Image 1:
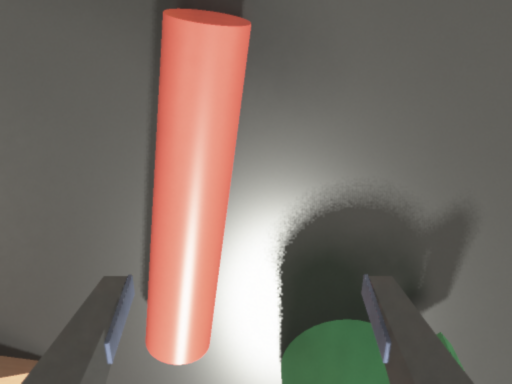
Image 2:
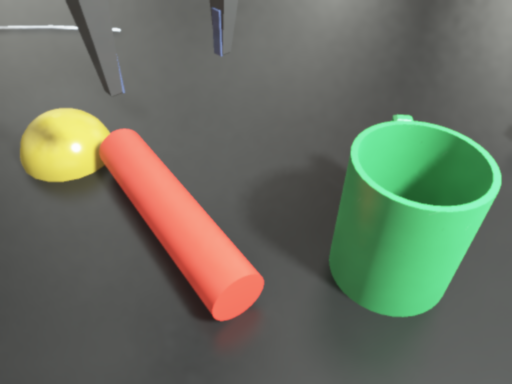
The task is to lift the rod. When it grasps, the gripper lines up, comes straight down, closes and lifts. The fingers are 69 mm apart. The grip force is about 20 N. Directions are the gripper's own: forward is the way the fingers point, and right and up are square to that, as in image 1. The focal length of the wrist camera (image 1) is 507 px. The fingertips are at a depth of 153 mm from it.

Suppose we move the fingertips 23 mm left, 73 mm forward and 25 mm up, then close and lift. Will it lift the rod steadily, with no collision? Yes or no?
No

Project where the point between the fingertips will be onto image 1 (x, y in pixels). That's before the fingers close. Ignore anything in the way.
[193, 125]
